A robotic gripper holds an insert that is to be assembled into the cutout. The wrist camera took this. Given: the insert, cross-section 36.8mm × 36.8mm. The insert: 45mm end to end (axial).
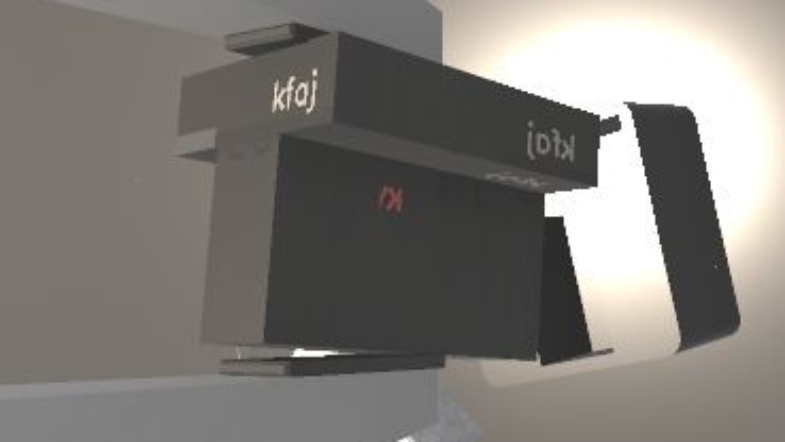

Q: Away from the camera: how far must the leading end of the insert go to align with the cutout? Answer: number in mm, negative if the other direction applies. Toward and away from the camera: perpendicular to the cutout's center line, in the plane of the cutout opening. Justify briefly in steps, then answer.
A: Leading end at [510, 244], cutout at [553, 251]
Gap along the axis ≈ 12.2 mm
Pushed straight in, it lands at [556, 238]
Its miss has a component of 5.1 px toward the camera
Scale that way ≈ 4.78 px/mm
Offset = 5.1 / 4.78 = 1.1 mm
Answer: 1.1
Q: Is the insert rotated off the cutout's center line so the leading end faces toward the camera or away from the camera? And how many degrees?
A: toward, 8°
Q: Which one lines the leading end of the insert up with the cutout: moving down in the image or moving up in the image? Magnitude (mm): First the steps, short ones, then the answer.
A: Leading end at [510, 244], cutout at [553, 251]
Gap along the axis ≈ 12.2 mm
Pushed straight in, it lands at [556, 238]
Its miss has a component of 12.5 px up in the image
Scale that way ≈ 5.94 px/mm
Offset = 12.5 / 5.94 = 2.1 mm
Answer: down, 2.1 mm
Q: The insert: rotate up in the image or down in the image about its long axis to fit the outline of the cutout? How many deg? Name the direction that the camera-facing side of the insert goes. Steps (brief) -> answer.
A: Across its leading end, its midline runs from [504, 360] to [516, 130]
Matched to the cutout, that would run from [516, 359] to [504, 133]
So it's rolled about 8° down in the image
Answer: up, 8°
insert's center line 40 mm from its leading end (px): [280, 204]
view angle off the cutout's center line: 37°
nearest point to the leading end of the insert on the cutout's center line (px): [506, 257]
